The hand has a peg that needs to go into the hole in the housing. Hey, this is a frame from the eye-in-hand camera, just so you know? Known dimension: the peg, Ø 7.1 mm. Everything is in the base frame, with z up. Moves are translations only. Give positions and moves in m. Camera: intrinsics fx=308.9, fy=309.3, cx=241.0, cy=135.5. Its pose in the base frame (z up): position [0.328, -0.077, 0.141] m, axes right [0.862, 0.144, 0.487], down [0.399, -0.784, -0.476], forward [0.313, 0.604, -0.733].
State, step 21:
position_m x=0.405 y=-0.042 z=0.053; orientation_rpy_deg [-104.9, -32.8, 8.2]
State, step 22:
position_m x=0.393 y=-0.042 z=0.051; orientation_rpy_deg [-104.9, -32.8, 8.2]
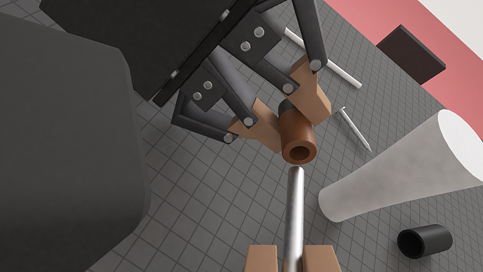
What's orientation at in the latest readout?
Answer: [-104.9, -32.8, 8.2]
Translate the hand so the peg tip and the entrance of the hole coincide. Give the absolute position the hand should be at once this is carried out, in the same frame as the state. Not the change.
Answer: x=0.389 y=-0.039 z=0.059
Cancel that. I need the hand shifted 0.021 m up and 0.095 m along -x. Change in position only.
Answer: x=-0.095 y=0.000 z=0.021
